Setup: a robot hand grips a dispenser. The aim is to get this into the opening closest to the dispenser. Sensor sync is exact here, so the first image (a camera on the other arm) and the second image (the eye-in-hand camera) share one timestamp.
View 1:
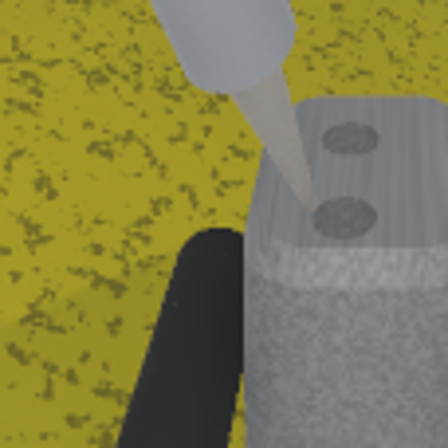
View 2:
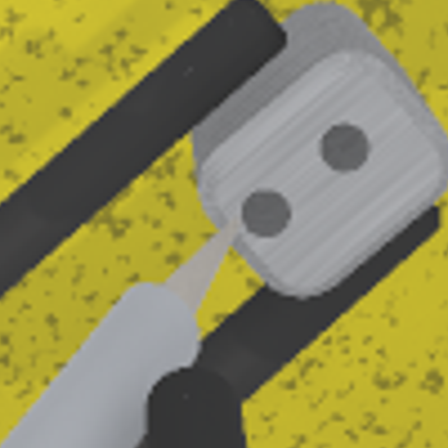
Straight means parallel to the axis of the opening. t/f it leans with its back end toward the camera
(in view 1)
true
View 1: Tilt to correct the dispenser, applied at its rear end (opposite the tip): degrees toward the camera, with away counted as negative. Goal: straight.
-23°
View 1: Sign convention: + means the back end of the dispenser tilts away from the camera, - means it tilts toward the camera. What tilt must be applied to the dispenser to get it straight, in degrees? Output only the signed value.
+23
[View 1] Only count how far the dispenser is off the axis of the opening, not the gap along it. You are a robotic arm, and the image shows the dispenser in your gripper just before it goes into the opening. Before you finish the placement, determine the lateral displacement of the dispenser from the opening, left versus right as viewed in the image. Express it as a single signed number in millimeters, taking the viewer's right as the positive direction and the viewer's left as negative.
-3.4 mm
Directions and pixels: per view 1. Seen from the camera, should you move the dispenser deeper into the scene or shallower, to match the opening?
Deeper
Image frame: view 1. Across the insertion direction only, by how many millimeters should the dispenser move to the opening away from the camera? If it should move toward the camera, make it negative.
+2.9 mm
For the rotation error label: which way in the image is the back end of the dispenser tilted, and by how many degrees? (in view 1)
Left, 15°
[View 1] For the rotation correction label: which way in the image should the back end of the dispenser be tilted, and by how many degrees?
Right, 15°
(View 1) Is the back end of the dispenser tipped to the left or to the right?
left
